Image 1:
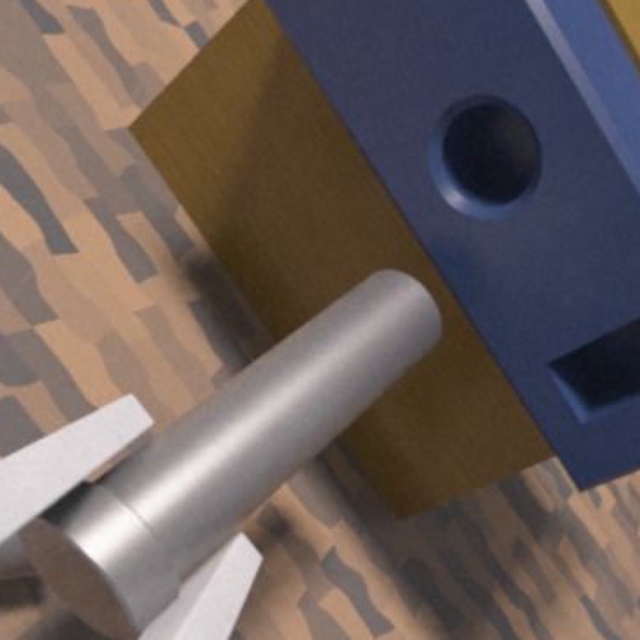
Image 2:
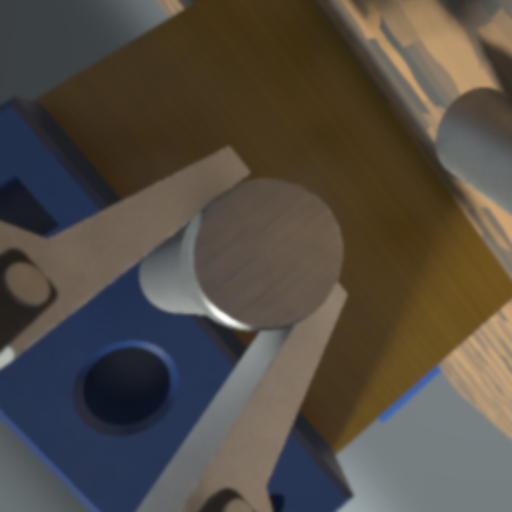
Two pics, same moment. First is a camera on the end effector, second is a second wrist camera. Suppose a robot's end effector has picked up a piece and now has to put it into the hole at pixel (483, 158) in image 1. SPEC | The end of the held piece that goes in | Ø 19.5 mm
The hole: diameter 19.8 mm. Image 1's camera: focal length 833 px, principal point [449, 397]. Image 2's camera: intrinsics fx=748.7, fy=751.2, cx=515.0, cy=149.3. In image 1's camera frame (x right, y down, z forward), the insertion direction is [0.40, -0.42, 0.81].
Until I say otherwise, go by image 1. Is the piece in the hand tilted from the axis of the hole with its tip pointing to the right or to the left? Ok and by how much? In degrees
9° right
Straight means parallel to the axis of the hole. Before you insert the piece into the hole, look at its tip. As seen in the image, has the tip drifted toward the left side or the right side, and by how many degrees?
The right side, 9 degrees
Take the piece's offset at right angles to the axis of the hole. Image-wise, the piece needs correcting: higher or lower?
Higher
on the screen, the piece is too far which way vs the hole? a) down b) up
a
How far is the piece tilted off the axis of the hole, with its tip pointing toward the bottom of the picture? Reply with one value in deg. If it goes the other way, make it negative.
-10
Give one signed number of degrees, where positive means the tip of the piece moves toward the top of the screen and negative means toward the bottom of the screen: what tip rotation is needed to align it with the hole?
-10
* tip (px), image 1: [401, 312]
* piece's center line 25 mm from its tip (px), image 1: [324, 376]
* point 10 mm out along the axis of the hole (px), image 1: [464, 169]
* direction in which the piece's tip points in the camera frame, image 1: [0.53, -0.54, 0.66]
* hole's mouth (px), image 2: [127, 388]
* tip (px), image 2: [183, 271]
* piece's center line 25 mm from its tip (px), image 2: [202, 267]
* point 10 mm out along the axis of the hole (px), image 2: [123, 400]
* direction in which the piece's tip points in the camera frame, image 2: [-0.53, 0.17, 0.83]
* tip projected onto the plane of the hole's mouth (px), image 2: [184, 265]
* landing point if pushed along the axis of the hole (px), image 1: [424, 295]
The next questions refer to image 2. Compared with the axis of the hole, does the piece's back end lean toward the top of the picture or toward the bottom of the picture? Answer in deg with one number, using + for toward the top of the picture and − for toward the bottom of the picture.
10
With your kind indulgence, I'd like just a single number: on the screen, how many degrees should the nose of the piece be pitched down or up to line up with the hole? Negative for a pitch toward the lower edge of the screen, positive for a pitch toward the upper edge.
+10°
